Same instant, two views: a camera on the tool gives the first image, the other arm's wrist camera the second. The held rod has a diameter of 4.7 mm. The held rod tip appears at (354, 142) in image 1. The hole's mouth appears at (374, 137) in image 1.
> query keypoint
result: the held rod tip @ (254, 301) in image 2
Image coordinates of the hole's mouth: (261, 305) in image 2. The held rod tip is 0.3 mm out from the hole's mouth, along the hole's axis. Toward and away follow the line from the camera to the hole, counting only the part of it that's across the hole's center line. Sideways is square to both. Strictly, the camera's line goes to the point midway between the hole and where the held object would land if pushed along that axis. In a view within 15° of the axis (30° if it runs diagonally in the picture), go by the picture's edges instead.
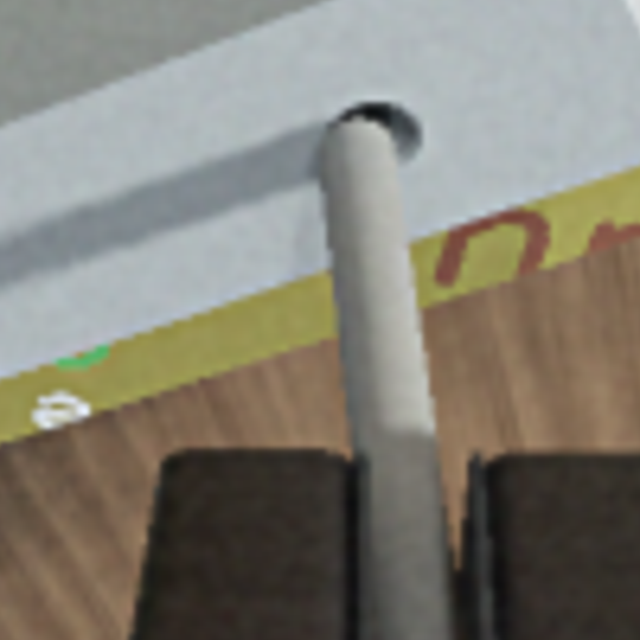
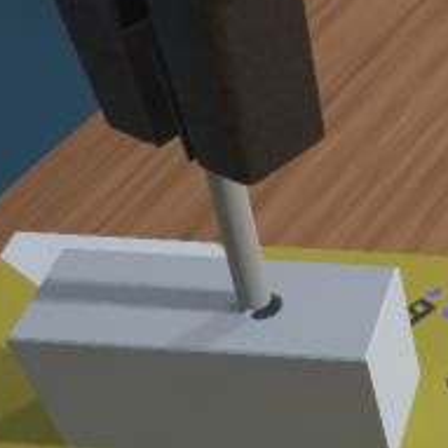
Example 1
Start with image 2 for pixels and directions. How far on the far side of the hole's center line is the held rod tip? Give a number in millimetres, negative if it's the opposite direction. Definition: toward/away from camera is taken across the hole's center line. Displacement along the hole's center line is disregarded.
1.0

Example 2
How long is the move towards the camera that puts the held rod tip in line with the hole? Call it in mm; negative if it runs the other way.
1.0

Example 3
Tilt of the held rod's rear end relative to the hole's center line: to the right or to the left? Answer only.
right
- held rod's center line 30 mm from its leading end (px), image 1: (405, 536)
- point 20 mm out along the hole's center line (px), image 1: (380, 392)
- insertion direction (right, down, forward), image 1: [0.00, -0.78, 0.63]
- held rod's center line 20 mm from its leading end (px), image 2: (228, 190)
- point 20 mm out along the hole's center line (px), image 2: (224, 193)
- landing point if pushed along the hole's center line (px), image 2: (255, 303)
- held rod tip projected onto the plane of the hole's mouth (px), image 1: (354, 138)
